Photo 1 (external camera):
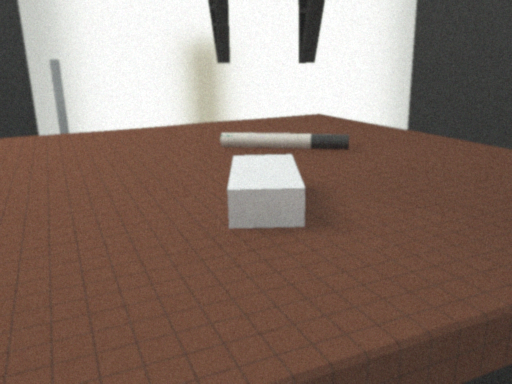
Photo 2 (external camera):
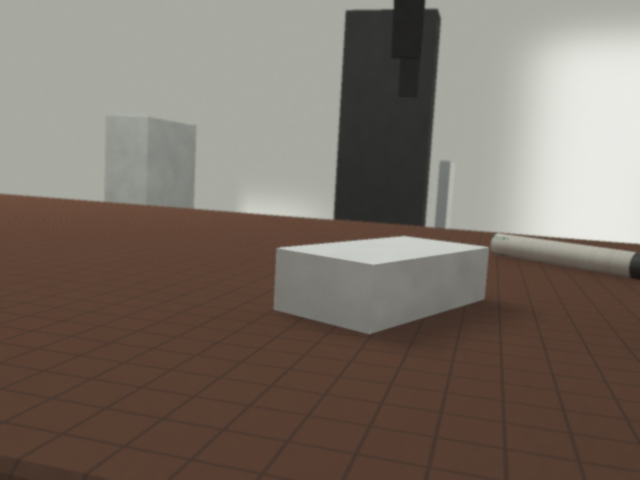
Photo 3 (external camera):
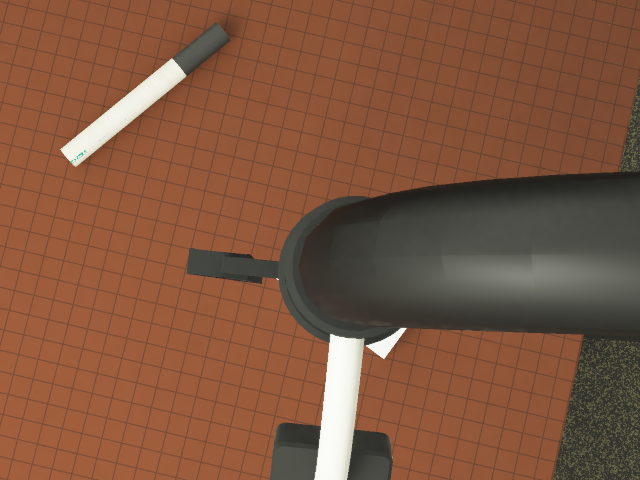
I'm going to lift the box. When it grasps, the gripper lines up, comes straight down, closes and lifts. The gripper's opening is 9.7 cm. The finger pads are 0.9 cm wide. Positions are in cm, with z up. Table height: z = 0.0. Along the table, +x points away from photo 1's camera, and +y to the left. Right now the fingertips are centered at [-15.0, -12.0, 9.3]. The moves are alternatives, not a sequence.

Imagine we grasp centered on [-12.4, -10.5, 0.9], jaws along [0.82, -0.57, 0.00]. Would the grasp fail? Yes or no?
Yes

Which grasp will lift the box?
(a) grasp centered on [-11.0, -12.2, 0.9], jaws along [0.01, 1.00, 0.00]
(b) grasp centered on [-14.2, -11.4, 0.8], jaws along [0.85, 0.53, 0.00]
(a)

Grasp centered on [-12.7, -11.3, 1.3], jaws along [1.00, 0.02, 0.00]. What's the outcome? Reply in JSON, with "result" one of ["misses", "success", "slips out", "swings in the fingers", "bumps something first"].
{"result": "bumps something first"}

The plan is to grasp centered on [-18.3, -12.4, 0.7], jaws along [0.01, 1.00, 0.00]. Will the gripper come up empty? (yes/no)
no

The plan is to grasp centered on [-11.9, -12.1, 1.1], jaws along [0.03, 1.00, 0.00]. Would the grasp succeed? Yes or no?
Yes

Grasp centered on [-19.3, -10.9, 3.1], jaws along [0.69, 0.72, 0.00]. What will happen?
The fingers miss it, and close on air.

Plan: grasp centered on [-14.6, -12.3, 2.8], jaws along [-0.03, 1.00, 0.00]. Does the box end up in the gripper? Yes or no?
No

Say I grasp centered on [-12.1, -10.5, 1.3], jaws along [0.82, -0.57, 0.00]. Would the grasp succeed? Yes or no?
No

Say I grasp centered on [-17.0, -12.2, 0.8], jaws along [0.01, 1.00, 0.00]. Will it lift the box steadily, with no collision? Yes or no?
Yes

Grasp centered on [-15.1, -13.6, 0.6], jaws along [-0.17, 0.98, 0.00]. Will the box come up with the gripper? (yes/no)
yes

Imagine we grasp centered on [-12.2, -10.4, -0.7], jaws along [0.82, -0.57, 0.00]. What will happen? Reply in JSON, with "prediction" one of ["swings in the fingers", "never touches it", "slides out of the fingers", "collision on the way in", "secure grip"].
{"prediction": "collision on the way in"}

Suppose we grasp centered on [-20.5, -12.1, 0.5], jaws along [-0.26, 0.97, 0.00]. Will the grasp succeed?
No.

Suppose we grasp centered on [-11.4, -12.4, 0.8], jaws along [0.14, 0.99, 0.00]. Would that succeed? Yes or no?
Yes
